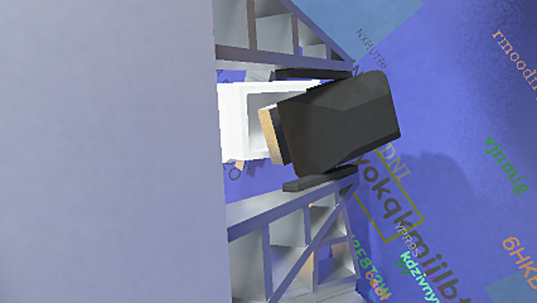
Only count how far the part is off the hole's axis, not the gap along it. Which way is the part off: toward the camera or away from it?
Toward the camera, 2.1 mm.
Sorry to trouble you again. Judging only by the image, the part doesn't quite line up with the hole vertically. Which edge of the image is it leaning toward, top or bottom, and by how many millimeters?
Bottom, 0.8 mm
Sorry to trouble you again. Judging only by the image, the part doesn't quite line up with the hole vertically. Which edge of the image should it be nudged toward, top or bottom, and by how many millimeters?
Top, 0.8 mm
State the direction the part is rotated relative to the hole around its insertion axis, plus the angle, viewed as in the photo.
counterclockwise, 13°
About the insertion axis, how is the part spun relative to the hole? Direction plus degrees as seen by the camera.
CCW 13°
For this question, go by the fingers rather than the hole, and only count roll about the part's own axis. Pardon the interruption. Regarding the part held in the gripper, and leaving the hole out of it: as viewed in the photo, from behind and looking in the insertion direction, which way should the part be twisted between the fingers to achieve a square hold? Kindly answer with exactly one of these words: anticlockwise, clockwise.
clockwise
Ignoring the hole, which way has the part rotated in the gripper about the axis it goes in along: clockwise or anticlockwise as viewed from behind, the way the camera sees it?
anticlockwise
